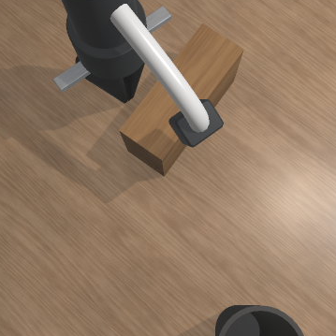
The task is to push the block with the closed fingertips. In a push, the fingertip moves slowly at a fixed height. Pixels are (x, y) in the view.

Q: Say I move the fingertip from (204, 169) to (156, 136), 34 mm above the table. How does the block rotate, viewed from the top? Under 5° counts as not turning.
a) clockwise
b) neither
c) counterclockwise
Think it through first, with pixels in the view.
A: In the view, it goes mostly left.
The center of mass is at (182, 103).
The push's line passes below the center of mass.
Pushing left, below the center of mass, turns it clockwise.
Answer: a
